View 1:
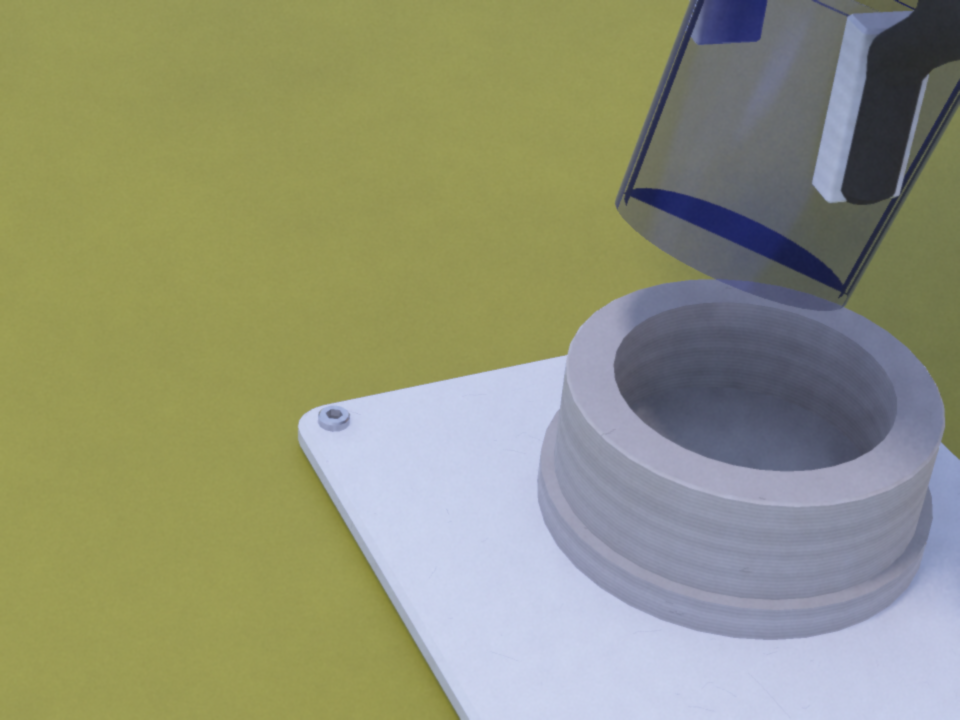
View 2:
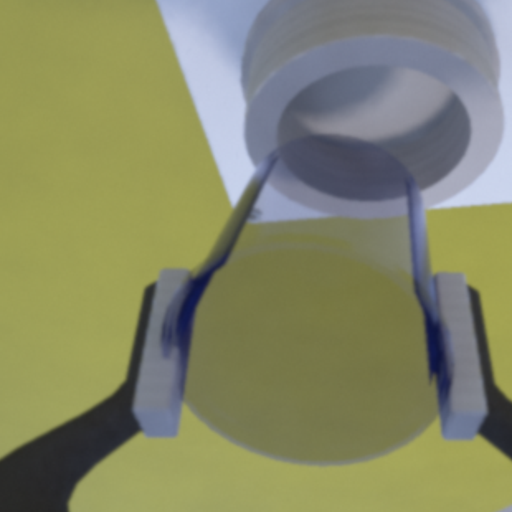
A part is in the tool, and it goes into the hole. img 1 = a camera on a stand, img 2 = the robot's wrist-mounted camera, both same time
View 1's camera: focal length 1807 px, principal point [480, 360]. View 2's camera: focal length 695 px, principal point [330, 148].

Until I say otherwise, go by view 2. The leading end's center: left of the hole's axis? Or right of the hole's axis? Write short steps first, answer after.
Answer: Leading end at [333, 215], hole at [373, 140]
Gap along the axis ≈ 17.8 mm
Pushed straight in, it lands at [332, 150]
Its miss has a component of 40.8 px left
Scale that way ≈ 4.68 px/mm
Offset = 40.8 / 4.68 = 8.7 mm
So: Left
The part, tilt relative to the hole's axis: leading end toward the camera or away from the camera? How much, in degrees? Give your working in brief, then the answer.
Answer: If it were straight, the part would be seen about 52° from end-on
It's seen about 33° from end-on
Its rear end leans 52 - 33 = 19° toward the camera, so its leading end points away from the camera
So: 19° away
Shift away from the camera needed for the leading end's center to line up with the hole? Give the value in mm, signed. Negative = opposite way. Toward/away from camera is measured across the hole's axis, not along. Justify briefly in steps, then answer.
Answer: View 2: leading end at [333, 215], hole at [373, 140]
View 1: leading end at [731, 248], hole at [754, 381]
Let g be the gap along the axis, d the offset away from view 2's camera, and s the offset to the right in view 2
s ≈ -8.7 mm
In view 2 it looks 14.4 mm out along the axis: 0.72 g + 0.69 d + 0.03 s = 14.4
In view 1 it looks 17.9 mm out along the axis: 0.82 g - 0.32 d - 0.47 s = 17.9
Solving: g = 17.9 mm, d = 2.6 mm
So: -2.6
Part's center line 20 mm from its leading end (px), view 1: [790, 121]
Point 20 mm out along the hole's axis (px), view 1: [779, 265]
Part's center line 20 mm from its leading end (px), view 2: [321, 277]
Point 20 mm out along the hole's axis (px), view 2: [378, 215]
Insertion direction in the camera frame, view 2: [0.00, -0.73, 0.69]
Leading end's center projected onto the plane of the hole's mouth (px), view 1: [712, 350]
